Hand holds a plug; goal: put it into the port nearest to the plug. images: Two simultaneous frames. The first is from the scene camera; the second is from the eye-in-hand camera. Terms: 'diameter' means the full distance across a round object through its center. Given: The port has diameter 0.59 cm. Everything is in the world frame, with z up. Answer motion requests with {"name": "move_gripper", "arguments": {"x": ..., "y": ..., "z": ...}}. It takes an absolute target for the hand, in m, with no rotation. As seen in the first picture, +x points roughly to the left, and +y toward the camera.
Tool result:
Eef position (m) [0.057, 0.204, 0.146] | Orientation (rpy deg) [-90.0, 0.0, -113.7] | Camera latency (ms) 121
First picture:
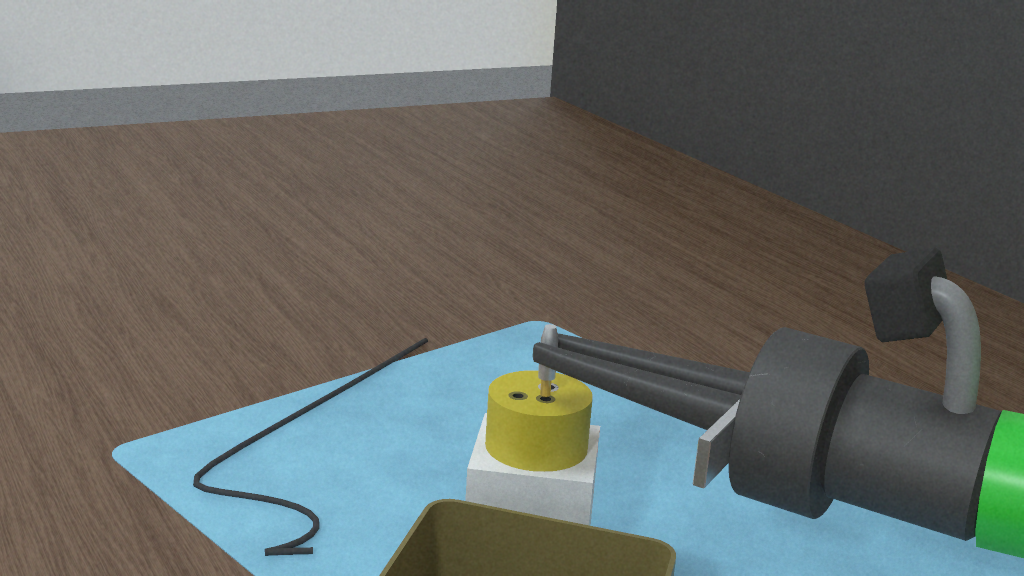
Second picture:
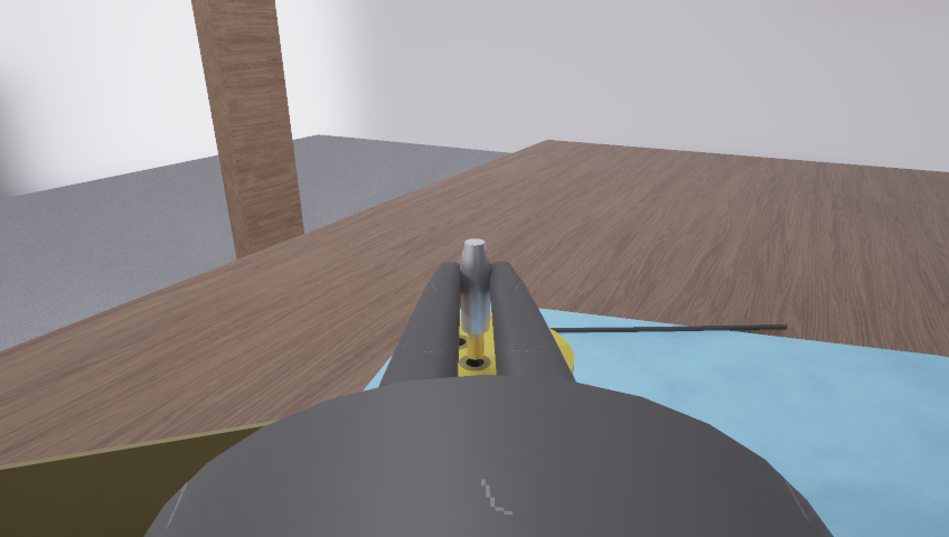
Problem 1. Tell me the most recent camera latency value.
121 ms
